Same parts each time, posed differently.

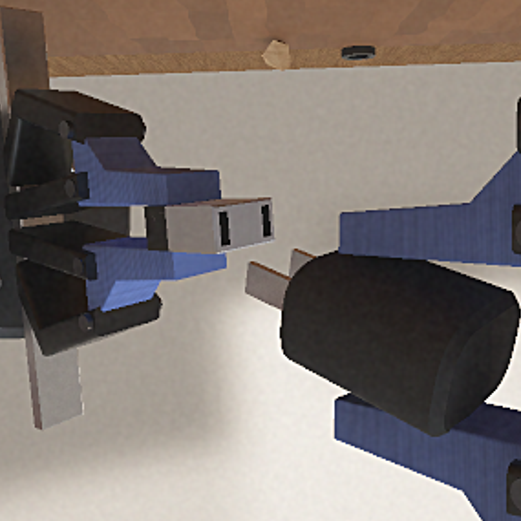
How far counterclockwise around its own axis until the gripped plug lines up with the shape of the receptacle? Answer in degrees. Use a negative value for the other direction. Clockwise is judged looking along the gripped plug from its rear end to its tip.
-2

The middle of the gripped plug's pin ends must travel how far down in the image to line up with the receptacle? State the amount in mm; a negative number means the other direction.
-9

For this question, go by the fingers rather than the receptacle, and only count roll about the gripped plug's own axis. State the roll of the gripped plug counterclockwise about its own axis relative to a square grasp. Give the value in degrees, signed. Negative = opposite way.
9

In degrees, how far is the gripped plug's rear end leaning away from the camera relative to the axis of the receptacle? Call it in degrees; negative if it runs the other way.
4

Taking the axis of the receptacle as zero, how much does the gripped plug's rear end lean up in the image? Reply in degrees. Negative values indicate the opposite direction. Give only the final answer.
-15

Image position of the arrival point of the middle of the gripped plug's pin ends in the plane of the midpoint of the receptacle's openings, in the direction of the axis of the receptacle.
[228, 265]

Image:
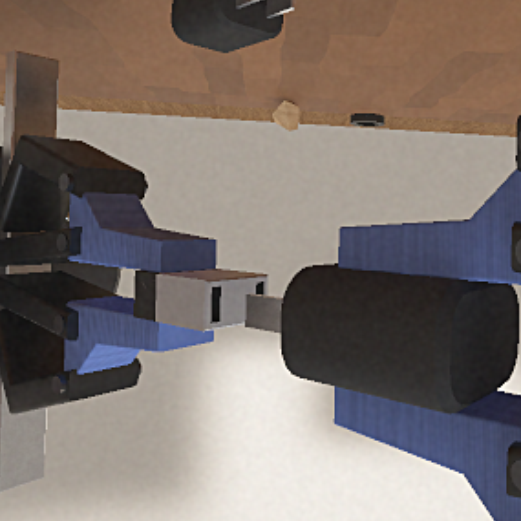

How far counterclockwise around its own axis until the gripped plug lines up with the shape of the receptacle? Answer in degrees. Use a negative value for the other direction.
0

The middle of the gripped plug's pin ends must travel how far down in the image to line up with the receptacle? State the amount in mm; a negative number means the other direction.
0

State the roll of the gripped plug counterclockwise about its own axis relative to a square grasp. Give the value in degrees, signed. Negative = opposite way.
0

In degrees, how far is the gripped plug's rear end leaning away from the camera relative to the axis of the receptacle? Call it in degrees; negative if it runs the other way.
0

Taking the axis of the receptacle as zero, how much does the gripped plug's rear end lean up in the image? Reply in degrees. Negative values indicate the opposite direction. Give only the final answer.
0

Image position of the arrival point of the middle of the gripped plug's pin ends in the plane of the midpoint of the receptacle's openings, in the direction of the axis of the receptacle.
[238, 301]

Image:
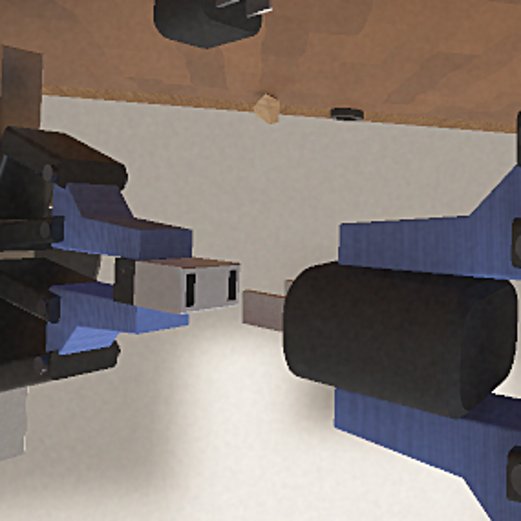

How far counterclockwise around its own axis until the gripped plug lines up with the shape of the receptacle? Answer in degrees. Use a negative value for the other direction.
-4

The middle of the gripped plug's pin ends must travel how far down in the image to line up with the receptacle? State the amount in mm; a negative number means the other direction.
-1

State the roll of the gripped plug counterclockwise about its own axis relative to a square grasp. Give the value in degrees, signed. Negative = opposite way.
4

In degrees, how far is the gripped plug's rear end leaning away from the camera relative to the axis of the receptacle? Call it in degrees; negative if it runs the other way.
2

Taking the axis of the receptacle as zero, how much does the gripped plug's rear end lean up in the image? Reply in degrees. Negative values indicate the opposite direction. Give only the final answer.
-1

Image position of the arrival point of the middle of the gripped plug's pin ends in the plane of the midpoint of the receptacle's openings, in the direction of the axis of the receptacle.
[195, 288]

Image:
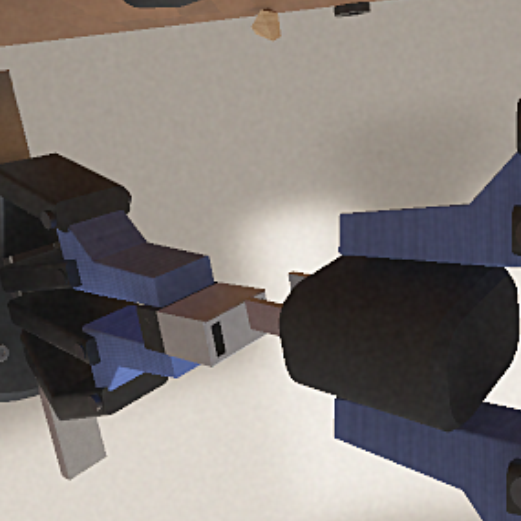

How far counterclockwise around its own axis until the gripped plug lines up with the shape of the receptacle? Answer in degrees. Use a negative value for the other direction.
-3

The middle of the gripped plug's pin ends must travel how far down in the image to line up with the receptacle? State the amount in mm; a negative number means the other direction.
7

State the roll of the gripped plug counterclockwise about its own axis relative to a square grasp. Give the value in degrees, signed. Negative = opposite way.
20

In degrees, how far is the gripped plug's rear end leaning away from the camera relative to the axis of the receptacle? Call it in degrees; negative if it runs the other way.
1

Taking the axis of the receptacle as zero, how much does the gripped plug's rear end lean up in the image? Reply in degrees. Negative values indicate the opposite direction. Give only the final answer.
-2

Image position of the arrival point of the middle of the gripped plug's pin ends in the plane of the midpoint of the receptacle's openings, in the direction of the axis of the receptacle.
[236, 293]

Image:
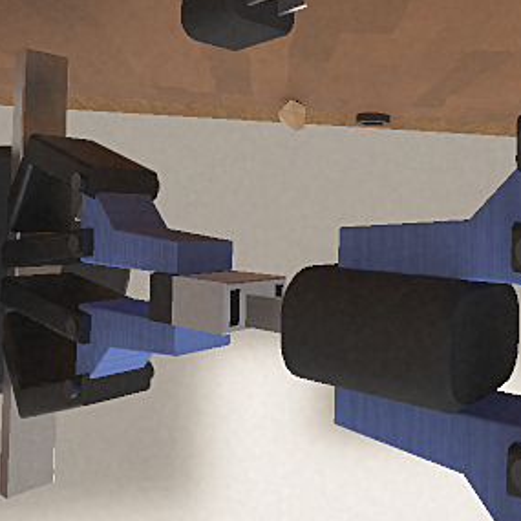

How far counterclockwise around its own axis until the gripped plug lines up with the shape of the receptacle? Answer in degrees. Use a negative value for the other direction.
0

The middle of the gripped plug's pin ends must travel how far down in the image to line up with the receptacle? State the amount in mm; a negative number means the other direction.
0

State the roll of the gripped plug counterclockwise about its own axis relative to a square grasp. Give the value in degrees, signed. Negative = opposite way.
0

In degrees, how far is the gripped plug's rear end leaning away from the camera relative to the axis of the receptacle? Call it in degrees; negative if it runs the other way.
0

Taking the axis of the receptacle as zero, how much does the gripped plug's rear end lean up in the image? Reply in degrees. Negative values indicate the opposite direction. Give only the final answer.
0

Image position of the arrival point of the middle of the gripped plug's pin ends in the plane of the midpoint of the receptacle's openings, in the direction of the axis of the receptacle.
[257, 304]
